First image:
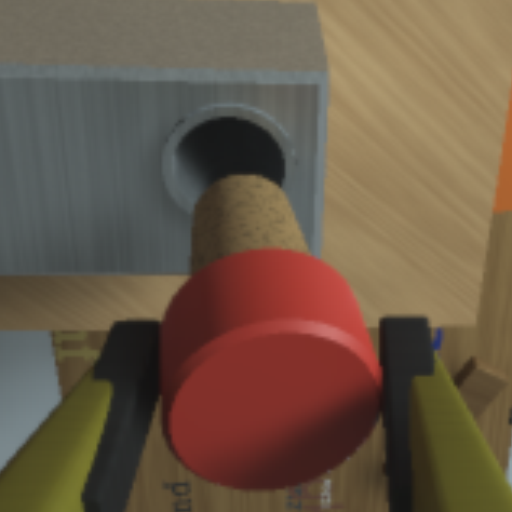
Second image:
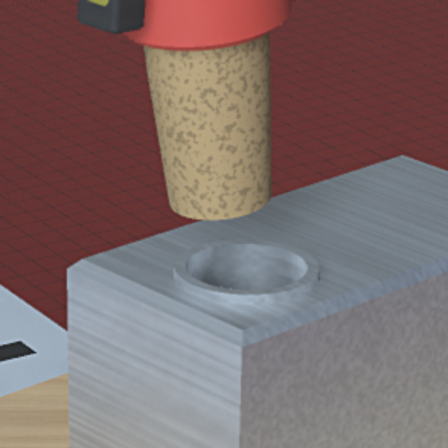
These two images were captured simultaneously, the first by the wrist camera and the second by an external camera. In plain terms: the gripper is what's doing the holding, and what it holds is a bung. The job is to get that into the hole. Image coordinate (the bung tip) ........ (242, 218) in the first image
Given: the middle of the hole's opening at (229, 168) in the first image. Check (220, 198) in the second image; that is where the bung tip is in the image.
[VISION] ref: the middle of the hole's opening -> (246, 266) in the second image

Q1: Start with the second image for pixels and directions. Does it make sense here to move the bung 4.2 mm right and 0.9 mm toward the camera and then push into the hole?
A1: Not yet. Tilt the bung's back end 6° right and 4° away from the camera, pivoting on its tip. Then make that move, and slide it straight in.
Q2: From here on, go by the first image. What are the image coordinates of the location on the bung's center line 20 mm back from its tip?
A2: (255, 291)
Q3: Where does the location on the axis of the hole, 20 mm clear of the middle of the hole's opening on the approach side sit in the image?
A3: (223, 228)
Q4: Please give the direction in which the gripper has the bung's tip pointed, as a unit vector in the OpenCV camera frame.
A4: [-0.21, -0.47, 0.86]
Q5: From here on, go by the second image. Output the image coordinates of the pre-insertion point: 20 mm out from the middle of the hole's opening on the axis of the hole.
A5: (249, 141)
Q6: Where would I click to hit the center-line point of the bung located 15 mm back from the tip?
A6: (212, 105)
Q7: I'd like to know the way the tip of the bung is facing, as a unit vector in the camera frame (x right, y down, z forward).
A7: [0.10, 0.84, 0.53]
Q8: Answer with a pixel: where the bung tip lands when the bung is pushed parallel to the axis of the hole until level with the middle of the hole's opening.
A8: (219, 263)
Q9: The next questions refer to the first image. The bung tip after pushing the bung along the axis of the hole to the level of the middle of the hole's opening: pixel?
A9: (244, 187)
